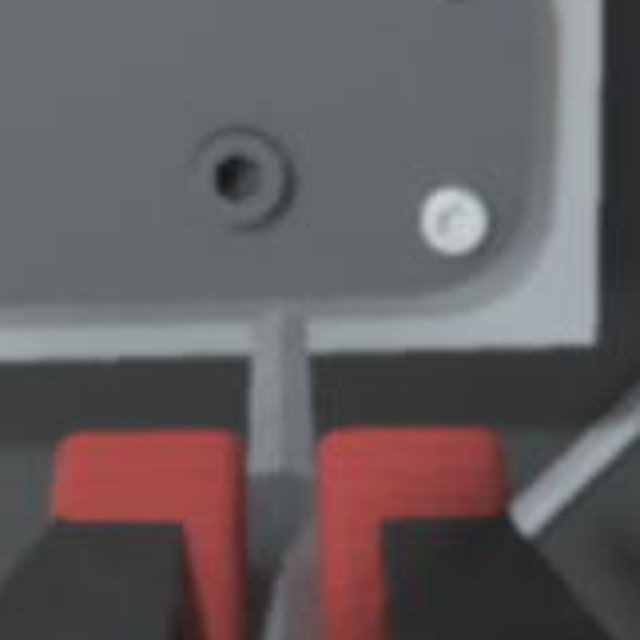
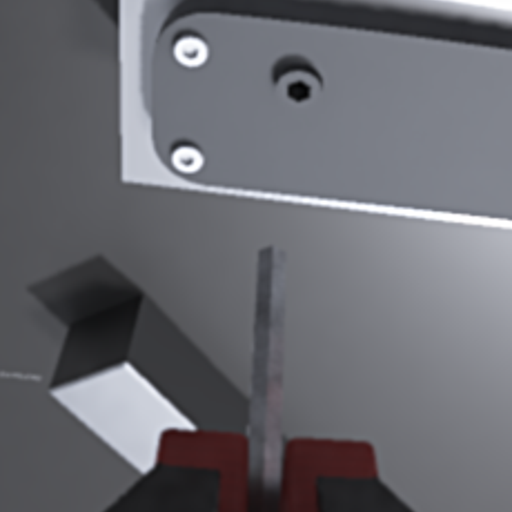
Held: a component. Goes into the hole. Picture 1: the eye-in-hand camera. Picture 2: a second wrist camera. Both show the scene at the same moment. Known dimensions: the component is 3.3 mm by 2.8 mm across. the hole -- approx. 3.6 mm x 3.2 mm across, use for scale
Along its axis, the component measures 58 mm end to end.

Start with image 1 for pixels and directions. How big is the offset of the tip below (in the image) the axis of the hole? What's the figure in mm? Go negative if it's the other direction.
+0.1
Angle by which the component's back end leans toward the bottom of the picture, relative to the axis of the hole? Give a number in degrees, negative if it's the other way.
-0.1
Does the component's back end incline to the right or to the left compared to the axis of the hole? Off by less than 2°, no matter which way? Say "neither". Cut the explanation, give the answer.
left
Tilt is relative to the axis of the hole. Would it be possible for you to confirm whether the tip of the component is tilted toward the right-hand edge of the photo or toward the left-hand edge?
It is tilted toward the right-hand edge.
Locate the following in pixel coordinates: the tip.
(280, 335)
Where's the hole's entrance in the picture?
(237, 178)
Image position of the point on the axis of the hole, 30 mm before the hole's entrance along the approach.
(261, 318)
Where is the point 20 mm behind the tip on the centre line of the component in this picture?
(281, 479)
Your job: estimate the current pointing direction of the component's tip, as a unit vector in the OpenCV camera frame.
[-0.02, -0.15, 0.99]
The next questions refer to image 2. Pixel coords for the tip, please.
(271, 255)
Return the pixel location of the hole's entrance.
(298, 91)
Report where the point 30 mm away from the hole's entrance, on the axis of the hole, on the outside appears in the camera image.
(281, 241)
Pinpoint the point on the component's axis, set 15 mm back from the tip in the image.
(267, 364)
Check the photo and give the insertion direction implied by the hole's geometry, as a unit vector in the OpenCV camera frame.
[0.09, -0.62, 0.78]
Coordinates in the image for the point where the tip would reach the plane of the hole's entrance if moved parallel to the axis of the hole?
(292, 89)
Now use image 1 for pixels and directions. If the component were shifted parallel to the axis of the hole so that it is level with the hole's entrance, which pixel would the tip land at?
(250, 180)
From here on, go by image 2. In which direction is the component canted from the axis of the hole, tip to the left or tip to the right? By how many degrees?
3.3° left
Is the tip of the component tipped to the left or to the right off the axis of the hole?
left
